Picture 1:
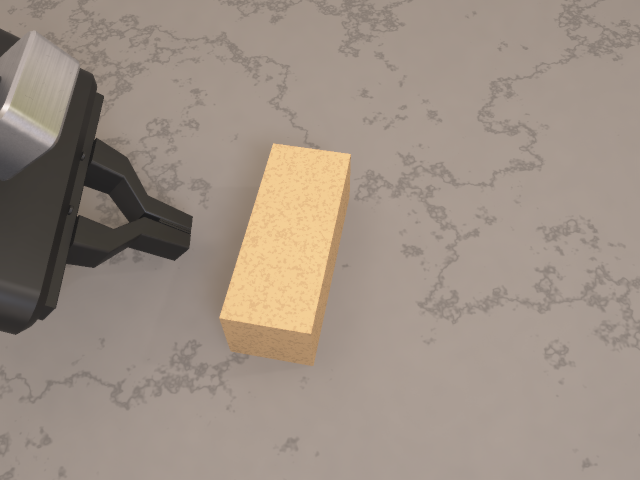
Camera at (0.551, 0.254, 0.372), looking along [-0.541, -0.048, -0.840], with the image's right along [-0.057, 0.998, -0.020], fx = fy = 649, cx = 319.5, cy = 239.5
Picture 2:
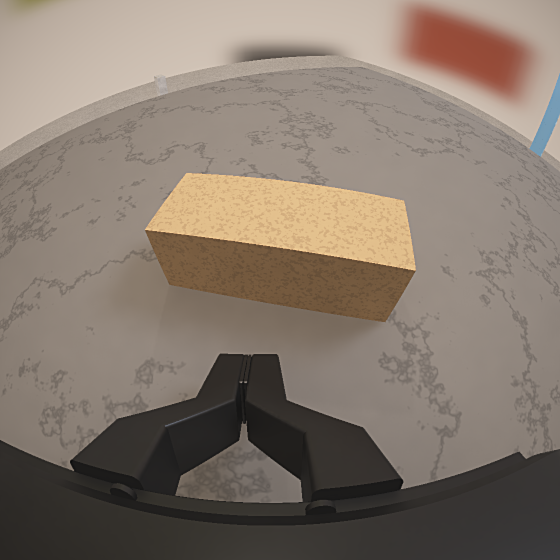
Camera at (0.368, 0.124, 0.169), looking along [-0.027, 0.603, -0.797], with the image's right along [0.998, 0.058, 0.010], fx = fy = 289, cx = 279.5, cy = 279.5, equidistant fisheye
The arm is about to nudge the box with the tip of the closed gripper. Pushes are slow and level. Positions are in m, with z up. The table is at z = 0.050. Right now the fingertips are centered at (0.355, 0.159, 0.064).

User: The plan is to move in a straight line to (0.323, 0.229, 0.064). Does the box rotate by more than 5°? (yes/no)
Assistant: yes
